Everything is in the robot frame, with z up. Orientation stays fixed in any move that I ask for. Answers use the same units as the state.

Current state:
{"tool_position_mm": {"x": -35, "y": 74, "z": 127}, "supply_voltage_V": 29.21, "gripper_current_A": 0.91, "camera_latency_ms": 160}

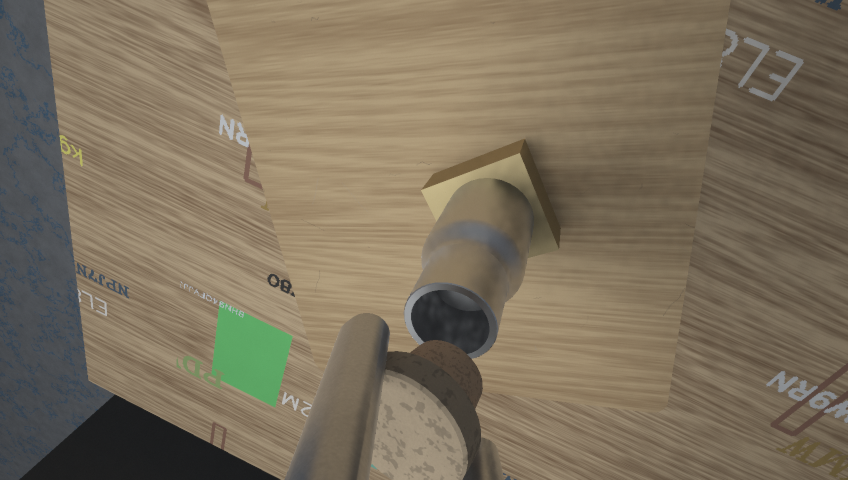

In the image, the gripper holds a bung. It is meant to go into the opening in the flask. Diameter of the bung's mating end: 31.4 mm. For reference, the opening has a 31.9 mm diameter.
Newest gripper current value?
0.91 A
